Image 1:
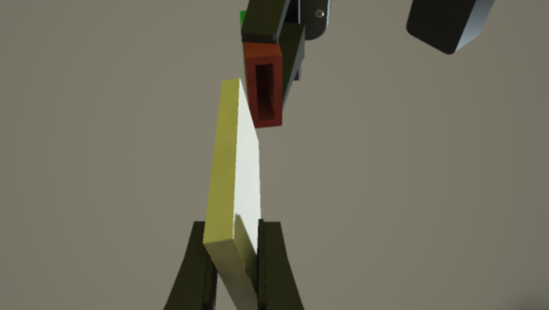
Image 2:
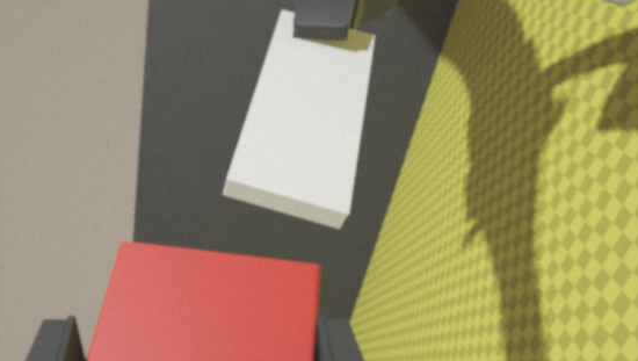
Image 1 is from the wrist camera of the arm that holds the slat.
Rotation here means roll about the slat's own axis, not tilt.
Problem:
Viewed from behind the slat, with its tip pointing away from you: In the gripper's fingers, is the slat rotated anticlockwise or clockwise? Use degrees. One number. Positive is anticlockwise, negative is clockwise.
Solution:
14
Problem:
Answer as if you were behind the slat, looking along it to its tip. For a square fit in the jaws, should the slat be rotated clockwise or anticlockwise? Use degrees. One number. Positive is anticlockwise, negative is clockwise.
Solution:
-14
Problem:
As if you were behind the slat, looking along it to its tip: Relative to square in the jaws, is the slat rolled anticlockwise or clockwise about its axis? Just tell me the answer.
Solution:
anticlockwise
